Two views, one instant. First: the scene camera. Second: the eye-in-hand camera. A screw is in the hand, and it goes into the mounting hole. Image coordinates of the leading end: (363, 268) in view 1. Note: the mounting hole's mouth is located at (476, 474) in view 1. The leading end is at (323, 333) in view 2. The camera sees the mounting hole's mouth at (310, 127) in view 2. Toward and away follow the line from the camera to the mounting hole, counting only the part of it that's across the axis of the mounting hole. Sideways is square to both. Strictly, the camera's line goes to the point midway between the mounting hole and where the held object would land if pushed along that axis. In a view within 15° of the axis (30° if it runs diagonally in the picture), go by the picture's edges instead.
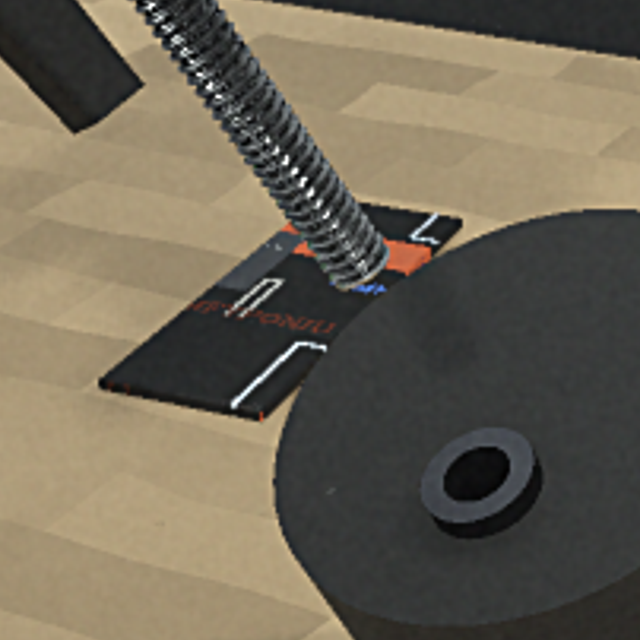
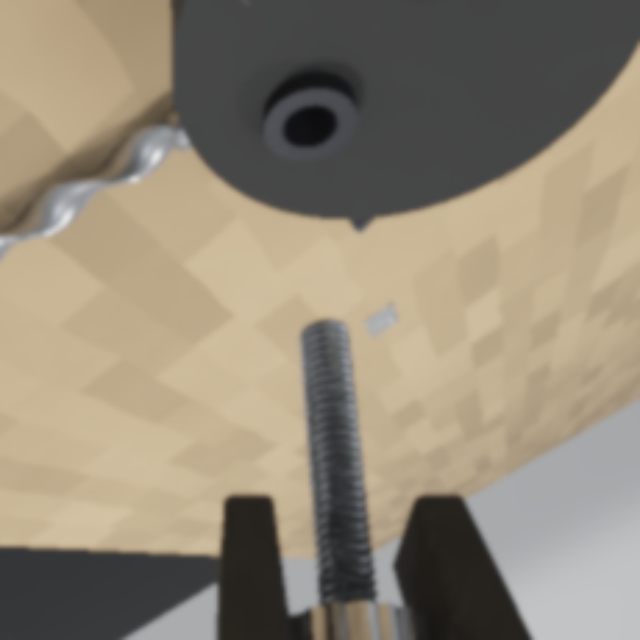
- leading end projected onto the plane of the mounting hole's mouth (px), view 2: (311, 132)
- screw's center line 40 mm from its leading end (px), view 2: (344, 563)

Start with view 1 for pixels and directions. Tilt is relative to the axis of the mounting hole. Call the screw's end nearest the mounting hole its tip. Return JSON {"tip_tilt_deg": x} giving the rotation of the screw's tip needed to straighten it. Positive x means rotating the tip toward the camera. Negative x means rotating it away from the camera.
{"tip_tilt_deg": -10}

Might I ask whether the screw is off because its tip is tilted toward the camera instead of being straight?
Yes
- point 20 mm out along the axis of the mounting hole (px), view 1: (416, 372)

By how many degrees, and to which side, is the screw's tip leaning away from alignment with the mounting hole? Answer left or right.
5 degrees, right

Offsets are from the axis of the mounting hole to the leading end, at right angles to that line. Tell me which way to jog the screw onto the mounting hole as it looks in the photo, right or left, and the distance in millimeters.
Left, 1 millimeter

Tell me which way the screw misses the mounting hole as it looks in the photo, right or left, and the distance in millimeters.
Right, 1 millimeter
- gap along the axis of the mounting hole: 39 mm
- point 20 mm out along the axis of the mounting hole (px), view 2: (316, 227)
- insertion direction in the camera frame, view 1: [0.37, 0.64, 0.68]
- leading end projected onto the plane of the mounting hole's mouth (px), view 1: (484, 475)

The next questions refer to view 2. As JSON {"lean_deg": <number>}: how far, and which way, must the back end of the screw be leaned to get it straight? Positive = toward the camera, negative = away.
{"lean_deg": -11}

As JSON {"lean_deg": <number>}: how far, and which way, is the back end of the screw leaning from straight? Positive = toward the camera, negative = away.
{"lean_deg": 11}
